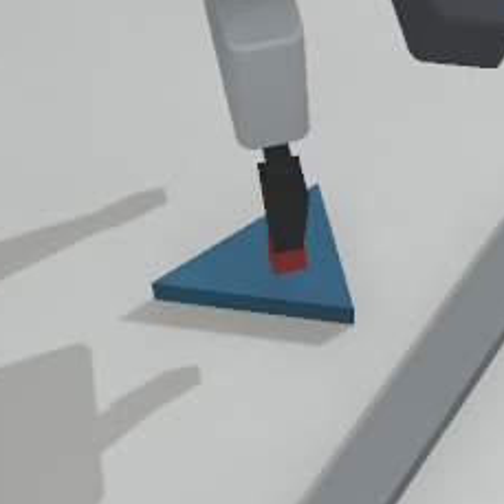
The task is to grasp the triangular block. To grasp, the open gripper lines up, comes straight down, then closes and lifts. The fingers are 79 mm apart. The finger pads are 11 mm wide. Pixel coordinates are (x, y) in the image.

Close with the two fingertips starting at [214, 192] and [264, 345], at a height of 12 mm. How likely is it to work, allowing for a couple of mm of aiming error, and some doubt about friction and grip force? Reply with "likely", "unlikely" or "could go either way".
could go either way
